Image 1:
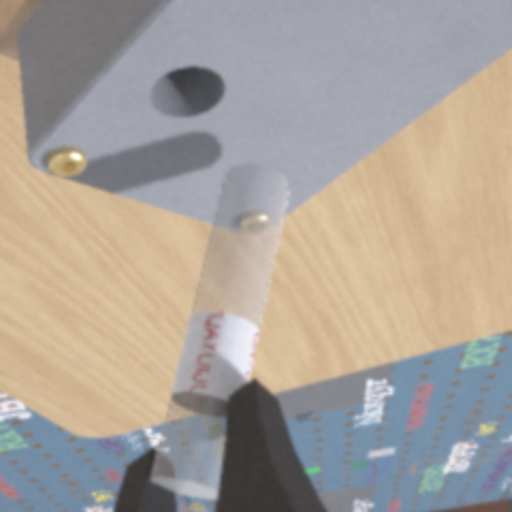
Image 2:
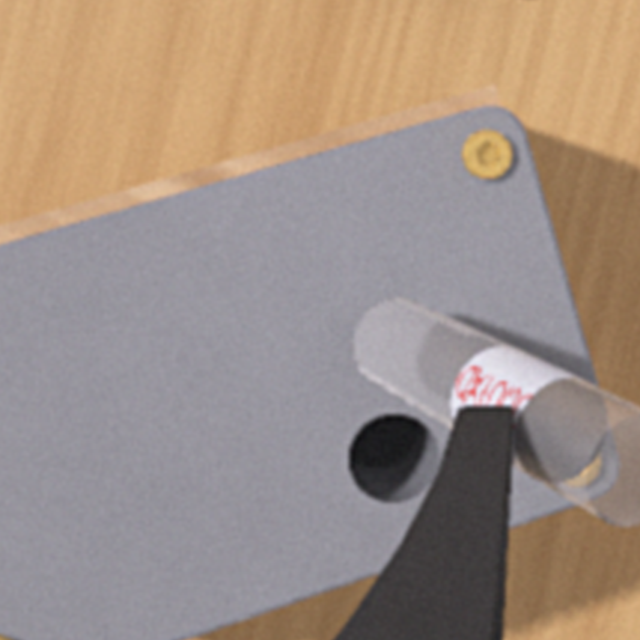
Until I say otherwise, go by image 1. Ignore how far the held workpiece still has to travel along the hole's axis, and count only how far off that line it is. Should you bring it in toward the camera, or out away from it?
In toward the camera
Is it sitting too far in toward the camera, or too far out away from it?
Too far out away from it
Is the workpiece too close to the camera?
No.
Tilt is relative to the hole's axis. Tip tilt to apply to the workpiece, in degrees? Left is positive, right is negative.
+21.2°
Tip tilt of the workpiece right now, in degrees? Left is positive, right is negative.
-21.2°
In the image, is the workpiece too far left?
No
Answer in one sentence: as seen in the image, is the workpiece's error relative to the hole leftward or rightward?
Its error is rightward.
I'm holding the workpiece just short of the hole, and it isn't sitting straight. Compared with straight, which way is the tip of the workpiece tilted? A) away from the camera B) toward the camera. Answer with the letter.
B
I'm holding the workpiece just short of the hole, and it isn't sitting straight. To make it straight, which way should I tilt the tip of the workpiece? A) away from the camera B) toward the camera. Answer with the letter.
A
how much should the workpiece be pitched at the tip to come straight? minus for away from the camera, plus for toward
-2.0°
